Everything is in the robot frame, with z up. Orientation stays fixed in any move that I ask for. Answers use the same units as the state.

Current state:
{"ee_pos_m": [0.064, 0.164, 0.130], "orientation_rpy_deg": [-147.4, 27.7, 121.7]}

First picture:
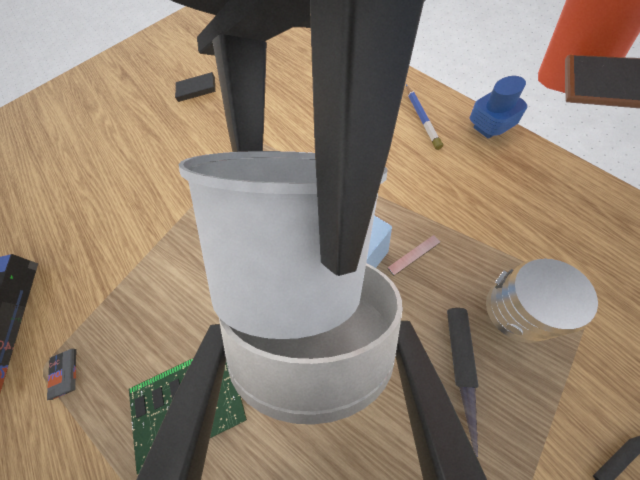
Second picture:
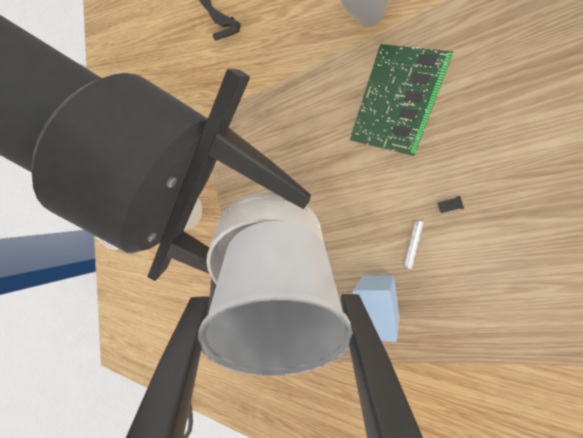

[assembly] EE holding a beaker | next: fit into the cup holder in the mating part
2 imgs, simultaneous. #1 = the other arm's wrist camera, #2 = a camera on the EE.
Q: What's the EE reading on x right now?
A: 0.064 m

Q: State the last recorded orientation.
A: [-147.4, 27.7, 121.7]
